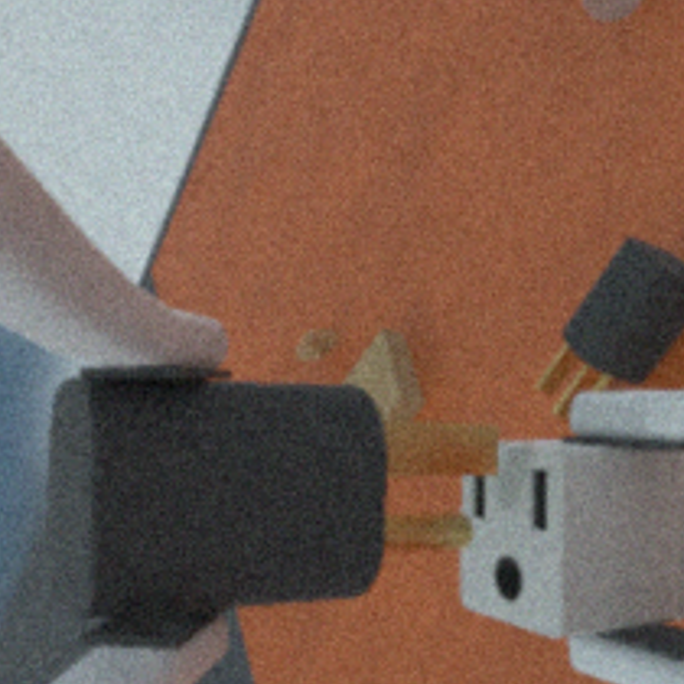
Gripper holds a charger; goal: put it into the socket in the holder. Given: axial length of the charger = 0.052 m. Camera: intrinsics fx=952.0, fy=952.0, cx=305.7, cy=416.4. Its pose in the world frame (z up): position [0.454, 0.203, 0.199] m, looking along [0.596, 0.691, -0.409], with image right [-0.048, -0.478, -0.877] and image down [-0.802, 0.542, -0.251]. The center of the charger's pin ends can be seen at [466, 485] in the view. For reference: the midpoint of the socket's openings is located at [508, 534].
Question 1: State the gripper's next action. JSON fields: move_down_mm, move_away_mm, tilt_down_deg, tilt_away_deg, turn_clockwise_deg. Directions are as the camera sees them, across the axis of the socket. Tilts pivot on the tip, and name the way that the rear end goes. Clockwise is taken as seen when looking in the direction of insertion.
{"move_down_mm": 6.7, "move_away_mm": -2.5, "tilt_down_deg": 1, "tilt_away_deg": 0, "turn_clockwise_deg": 0}
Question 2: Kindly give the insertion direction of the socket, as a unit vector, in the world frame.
[0.23, -0.13, -0.96]
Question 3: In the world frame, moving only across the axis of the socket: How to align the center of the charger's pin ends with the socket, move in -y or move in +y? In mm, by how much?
+y, 1 mm
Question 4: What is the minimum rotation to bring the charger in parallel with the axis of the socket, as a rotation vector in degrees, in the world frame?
[-1, -1, 0]
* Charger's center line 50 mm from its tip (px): [89, 494]
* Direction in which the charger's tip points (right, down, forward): [0.90, 0.01, 0.44]
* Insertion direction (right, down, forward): [0.90, -0.01, 0.44]
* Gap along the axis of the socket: 4 mm
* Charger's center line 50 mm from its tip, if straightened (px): [89, 505]
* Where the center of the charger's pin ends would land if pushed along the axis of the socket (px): [492, 484]
